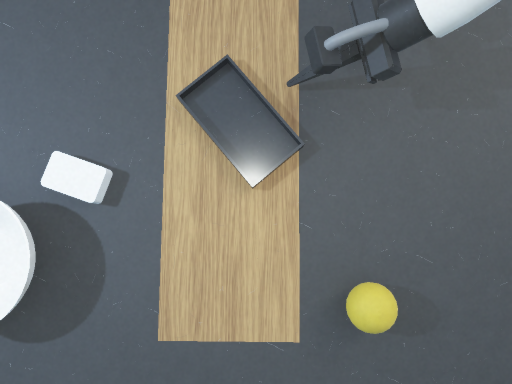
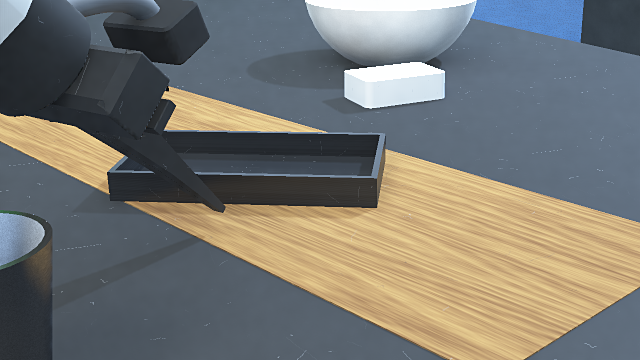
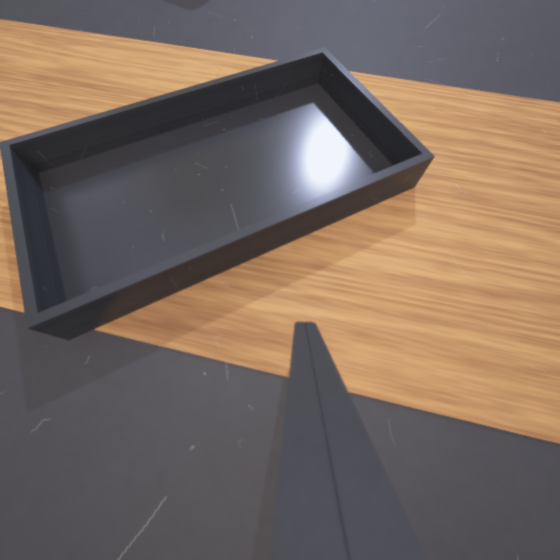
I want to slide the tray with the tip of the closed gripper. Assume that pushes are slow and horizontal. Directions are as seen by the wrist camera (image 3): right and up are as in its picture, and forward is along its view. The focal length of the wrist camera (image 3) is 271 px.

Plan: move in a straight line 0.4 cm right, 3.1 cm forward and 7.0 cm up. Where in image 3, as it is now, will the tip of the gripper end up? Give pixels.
[307, 170]

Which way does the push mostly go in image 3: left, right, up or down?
up

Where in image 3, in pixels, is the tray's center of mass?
[222, 173]

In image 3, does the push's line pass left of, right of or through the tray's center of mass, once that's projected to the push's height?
Right of it

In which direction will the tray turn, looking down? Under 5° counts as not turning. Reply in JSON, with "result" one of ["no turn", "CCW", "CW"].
{"result": "CCW"}
